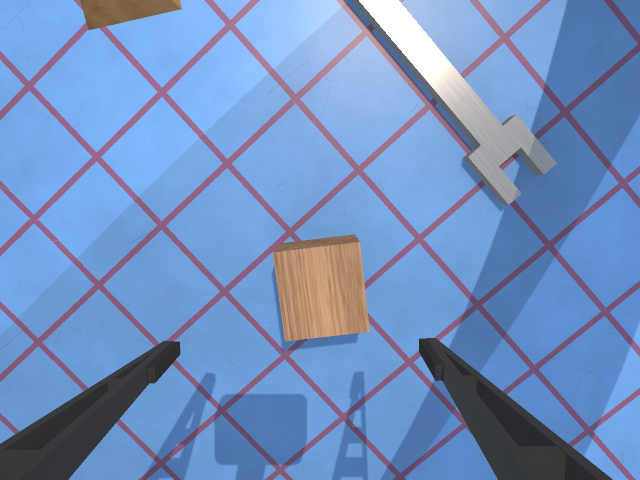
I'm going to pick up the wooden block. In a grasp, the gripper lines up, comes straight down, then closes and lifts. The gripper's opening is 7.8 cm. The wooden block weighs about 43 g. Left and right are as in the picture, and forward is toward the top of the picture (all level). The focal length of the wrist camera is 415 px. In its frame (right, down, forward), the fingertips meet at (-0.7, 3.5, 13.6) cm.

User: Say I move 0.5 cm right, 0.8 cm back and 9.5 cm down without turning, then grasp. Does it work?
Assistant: Yes

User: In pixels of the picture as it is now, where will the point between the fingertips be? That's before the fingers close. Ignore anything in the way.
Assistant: (319, 295)

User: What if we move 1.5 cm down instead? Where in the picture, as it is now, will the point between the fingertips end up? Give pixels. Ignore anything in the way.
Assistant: (301, 330)

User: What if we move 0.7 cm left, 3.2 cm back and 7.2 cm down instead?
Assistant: (295, 352)

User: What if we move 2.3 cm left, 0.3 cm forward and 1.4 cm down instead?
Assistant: (237, 322)

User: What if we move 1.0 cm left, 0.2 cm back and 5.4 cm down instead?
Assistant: (284, 304)

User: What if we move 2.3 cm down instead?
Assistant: (303, 323)

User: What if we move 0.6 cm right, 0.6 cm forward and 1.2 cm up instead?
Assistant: (316, 343)

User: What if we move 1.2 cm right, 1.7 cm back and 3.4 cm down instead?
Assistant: (333, 355)
